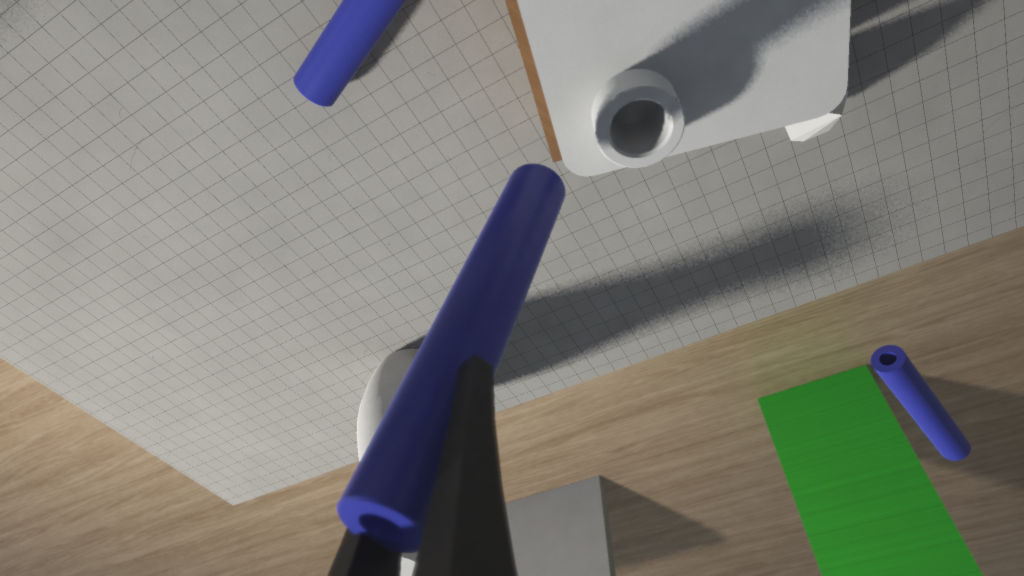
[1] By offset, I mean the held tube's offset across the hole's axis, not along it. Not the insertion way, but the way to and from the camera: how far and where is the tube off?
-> 4 mm too far from the camera

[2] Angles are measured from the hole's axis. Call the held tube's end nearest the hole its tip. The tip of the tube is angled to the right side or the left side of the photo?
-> It is angled to the right side.

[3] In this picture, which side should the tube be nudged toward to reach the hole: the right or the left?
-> It should be nudged toward the right.

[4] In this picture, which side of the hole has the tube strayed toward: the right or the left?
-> It has strayed toward the left.

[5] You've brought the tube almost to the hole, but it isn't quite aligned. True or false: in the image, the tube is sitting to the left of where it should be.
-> True
